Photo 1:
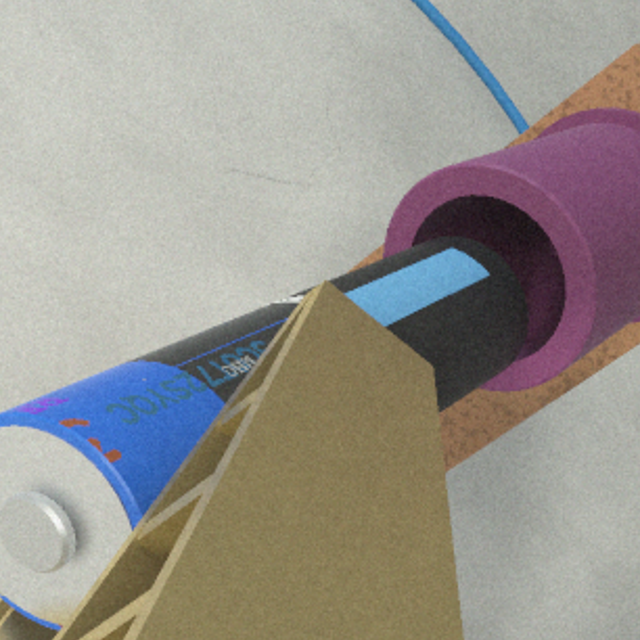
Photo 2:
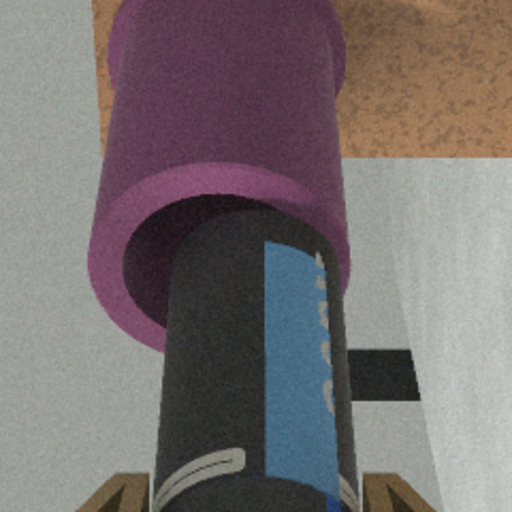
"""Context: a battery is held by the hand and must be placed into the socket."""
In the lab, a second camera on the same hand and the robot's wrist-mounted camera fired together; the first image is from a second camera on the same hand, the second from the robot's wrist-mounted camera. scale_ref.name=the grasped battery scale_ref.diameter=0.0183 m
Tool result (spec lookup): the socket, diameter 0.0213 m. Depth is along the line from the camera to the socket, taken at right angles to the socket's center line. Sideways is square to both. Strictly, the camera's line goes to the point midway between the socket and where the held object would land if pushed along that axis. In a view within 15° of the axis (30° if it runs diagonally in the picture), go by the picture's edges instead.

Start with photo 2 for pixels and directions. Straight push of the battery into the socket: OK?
Not yet. Move the battery 4.0 mm left and 1.2 mm to the far side. Then guide it straight in.
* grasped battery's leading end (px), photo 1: (461, 308)
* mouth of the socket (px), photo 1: (485, 281)
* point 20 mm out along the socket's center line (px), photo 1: (399, 324)
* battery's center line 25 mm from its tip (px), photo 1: (345, 369)
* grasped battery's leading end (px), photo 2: (256, 273)
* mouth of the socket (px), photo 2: (219, 270)
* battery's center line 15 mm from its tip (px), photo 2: (256, 384)
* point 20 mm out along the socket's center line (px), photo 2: (213, 420)
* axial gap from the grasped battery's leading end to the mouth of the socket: 1.7 mm
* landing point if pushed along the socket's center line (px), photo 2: (256, 262)
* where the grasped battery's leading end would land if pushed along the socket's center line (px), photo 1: (468, 305)
